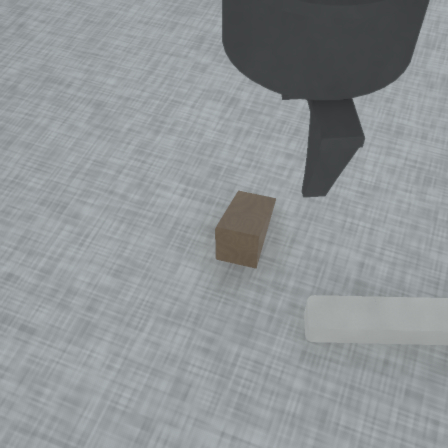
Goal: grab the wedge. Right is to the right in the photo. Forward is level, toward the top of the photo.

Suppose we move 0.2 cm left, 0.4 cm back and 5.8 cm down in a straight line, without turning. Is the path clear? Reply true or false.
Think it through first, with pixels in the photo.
Path of the gripper's tip: (301, 142) to (288, 216)
Height above the table: 9.4 cm to 3.7 cm
Nothing is in the way.
Answer: true
